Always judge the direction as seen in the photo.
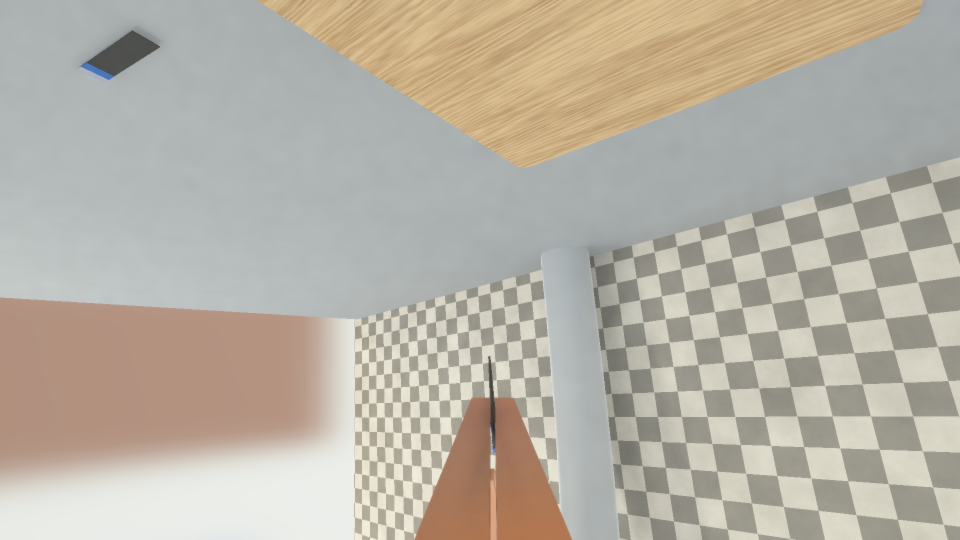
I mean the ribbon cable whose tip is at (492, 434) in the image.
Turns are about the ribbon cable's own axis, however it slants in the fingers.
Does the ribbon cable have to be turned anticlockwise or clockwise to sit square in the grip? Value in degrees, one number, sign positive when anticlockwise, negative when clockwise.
-5
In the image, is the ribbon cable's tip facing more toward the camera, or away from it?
Away
